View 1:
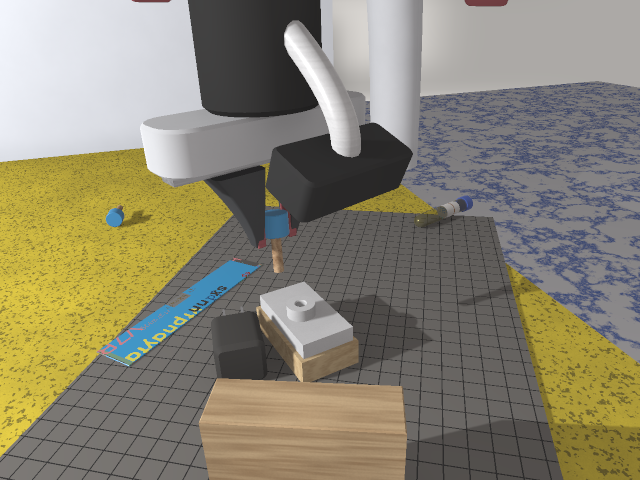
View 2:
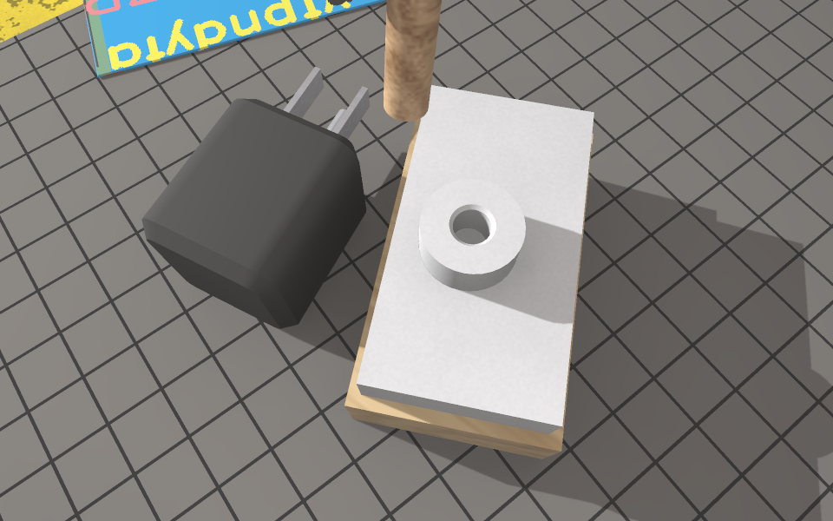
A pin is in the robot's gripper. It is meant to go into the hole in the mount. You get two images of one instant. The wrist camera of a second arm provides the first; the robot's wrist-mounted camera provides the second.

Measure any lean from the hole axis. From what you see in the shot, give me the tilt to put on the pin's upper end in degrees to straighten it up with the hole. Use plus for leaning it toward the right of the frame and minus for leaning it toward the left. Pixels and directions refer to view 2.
-3.0°

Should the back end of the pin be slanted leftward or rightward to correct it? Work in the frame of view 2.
It should be slanted leftward.

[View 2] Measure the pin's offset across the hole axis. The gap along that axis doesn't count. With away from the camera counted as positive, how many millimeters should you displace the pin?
-3.9 mm

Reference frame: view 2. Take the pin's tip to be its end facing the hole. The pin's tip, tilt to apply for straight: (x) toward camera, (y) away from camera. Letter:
y

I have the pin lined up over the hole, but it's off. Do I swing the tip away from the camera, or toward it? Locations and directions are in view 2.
Away from the camera.
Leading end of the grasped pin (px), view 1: (279, 270)
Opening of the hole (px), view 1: (300, 303)
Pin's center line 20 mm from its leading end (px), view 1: (276, 241)
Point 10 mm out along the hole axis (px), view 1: (299, 290)
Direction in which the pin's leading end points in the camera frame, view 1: [0.07, 0.95, 0.30]
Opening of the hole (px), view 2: (472, 224)
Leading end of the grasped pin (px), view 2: (406, 104)
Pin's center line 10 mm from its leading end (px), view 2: (410, 46)
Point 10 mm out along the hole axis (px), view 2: (478, 197)
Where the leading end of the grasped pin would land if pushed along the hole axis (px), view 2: (407, 200)
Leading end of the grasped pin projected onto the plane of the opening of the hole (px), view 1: (281, 307)

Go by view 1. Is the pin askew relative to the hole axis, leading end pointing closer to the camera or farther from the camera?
Closer
